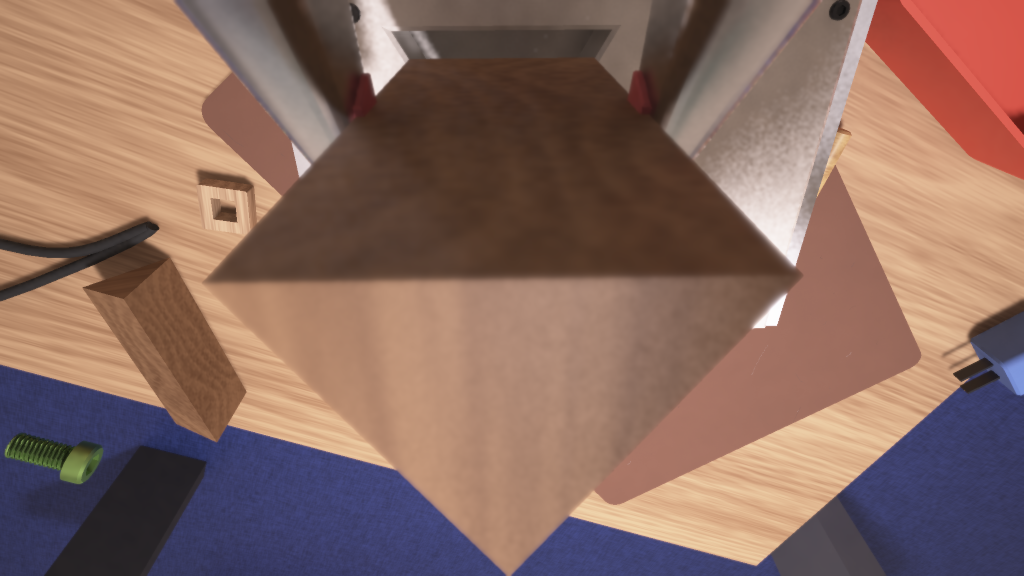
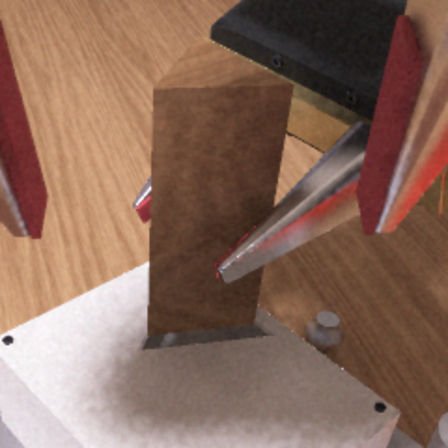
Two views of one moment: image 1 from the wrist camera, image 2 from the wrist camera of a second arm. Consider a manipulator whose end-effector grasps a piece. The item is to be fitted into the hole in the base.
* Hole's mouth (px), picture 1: (502, 97)
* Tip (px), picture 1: (502, 112)
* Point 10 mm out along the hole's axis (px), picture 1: (502, 107)
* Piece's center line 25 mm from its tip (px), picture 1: (503, 144)
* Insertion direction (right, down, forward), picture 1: [-0.02, -0.52, 0.85]
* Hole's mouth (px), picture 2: (198, 314)
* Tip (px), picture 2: (195, 308)
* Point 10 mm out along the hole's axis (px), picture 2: (200, 295)
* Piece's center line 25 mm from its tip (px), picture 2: (199, 257)
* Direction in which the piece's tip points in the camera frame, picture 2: [-0.08, 0.74, 0.67]
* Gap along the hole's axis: 4.6 mm
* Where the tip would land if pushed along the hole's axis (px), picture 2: (194, 317)
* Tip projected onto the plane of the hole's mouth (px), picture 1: (502, 108)

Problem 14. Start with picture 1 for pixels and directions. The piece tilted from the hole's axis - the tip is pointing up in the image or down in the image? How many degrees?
0°

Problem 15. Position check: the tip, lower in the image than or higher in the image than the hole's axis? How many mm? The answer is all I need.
2.4 mm lower

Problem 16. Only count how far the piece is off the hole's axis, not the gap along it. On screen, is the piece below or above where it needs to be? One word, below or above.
below

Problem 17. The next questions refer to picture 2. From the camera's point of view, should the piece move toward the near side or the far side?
Toward the far side.

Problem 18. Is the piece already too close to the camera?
Yes
